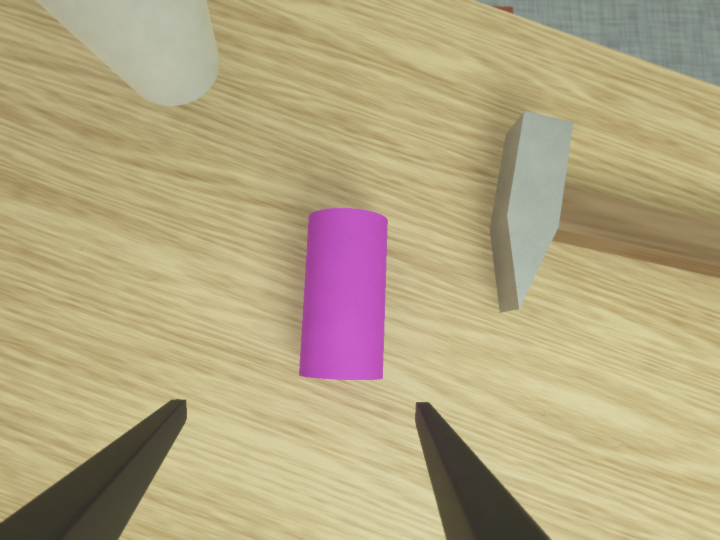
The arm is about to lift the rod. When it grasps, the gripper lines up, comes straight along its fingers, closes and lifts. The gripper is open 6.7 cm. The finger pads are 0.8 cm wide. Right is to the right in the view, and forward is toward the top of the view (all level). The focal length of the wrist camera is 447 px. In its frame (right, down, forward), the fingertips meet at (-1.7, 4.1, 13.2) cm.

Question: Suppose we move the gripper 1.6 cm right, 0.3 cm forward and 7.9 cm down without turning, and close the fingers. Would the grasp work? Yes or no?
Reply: No

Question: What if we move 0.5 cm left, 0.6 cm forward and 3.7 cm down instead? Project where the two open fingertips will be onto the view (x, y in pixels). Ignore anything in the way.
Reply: (206, 377) and (385, 379)

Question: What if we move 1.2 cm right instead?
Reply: (228, 408) and (455, 410)

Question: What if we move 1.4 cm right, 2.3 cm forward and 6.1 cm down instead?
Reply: (268, 334) and (421, 337)

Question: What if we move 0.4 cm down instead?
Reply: (191, 406) and (412, 409)

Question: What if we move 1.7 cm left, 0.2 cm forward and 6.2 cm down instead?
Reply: (194, 383) and (351, 385)

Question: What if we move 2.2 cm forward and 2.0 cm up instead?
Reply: (165, 329) and (426, 334)

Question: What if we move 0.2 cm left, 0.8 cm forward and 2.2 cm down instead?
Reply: (204, 377) and (399, 379)
